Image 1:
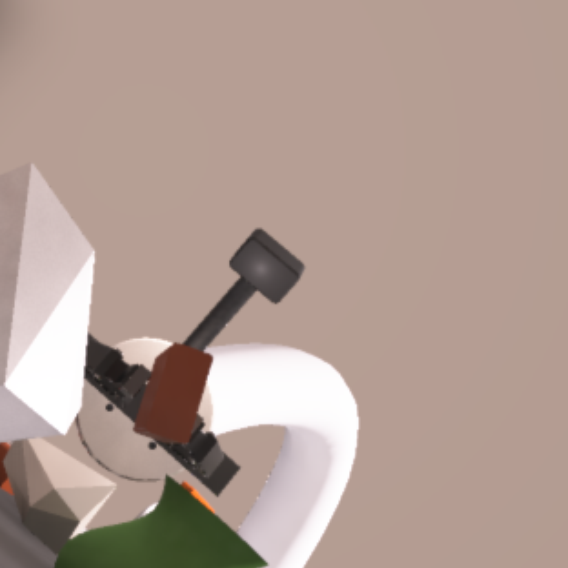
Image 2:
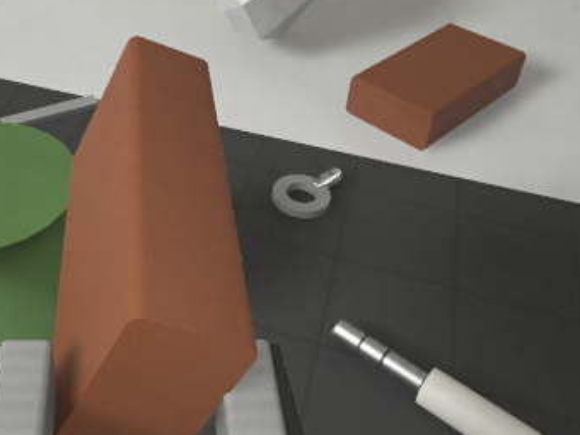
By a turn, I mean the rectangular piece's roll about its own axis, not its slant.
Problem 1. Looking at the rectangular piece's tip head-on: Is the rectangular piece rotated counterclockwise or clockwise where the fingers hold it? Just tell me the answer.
Counterclockwise
